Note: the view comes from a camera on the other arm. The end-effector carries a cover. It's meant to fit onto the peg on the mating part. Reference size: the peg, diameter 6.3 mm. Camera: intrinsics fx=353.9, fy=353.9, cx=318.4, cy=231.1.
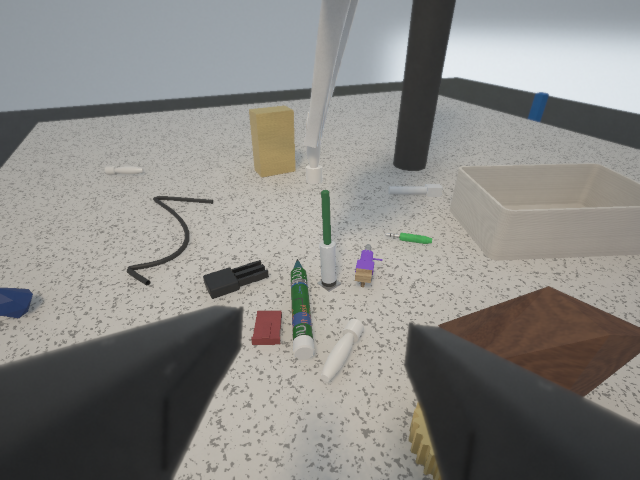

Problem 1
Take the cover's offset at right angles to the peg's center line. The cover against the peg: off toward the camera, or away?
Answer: away
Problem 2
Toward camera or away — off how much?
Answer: 3.9 mm away from the camera.
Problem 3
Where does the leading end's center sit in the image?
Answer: (314, 181)
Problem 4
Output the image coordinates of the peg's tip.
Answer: (325, 190)
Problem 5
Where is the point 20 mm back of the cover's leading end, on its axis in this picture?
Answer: (313, 154)
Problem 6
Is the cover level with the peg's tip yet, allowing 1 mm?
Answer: no
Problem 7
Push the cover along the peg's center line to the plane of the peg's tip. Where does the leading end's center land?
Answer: (314, 189)
